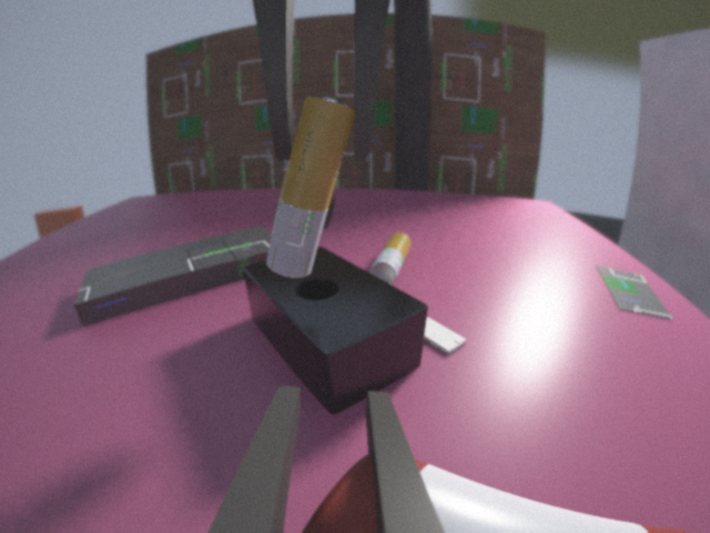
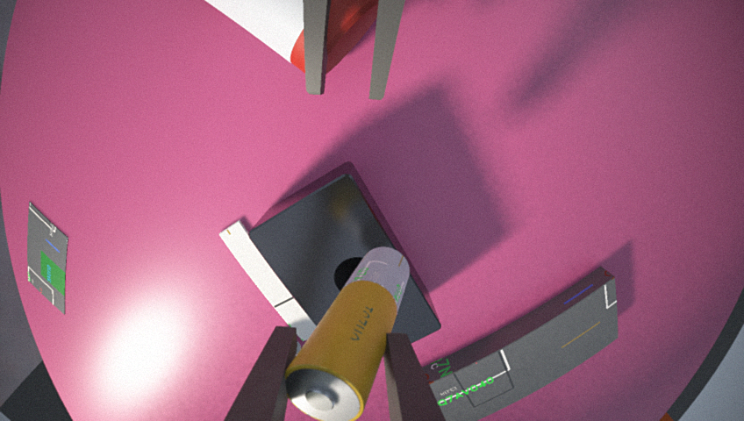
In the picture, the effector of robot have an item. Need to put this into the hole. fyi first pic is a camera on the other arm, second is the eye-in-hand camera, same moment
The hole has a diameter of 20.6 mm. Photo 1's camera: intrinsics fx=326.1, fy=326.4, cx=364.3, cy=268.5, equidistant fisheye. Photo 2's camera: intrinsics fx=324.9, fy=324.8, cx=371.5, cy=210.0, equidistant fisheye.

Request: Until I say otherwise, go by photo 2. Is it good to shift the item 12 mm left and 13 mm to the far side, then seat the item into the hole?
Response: No. Swing the item's rear end 16° right and 3° to the far side, pivoting on its tip. Then make that move, and slide it straight in.

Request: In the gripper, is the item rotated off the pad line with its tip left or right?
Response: Right
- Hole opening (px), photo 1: (317, 289)
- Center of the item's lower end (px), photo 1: (288, 266)
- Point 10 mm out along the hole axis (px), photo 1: (315, 269)
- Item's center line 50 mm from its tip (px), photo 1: (320, 142)
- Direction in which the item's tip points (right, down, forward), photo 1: [-0.29, 0.87, 0.39]
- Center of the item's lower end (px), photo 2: (385, 269)
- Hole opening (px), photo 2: (357, 277)
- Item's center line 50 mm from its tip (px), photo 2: (343, 354)
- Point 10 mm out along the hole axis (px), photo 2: (357, 289)
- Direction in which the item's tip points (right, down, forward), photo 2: [0.24, -0.26, 0.94]
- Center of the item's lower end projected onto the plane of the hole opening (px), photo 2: (381, 249)
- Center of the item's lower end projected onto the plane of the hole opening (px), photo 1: (292, 305)

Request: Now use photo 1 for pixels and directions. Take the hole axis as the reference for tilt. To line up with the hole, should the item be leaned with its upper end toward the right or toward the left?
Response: Its upper end should be leaned toward the left.

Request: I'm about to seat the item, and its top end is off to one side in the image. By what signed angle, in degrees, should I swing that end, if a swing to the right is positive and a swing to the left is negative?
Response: -16°
